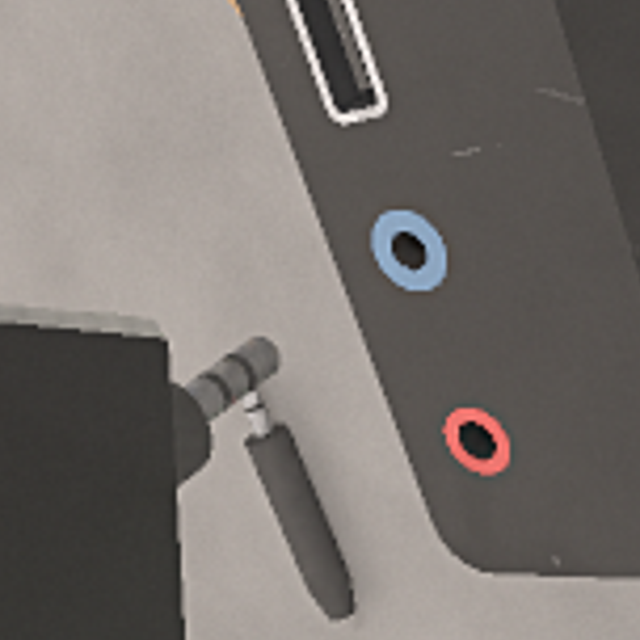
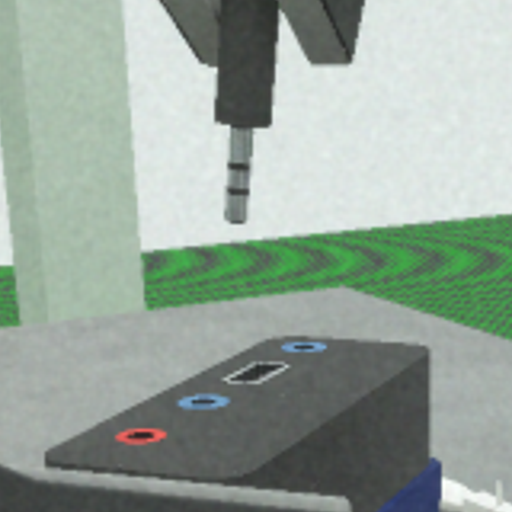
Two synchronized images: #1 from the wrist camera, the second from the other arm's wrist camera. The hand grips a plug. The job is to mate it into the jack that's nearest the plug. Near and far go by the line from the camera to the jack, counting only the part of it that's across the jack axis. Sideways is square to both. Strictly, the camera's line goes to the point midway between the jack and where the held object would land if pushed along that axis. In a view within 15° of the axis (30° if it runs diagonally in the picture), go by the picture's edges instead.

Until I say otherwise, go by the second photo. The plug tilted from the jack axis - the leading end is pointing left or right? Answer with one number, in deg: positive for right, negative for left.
-7

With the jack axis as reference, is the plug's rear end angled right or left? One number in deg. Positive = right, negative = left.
7

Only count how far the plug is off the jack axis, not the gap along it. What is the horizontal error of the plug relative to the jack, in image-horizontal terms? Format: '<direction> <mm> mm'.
right 6 mm
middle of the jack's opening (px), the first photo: [409, 250]
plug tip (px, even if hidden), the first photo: [266, 353]
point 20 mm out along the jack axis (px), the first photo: [281, 347]
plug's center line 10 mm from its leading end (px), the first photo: [196, 404]
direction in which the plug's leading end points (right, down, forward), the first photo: [0.58, -0.46, 0.67]
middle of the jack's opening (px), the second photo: [203, 402]
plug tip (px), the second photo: [235, 222]
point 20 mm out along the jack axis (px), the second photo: [195, 273]
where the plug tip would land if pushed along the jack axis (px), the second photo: [243, 400]
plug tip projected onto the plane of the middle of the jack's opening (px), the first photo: [449, 216]

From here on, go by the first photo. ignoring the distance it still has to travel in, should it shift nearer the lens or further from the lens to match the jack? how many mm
further from the lens, 6 mm
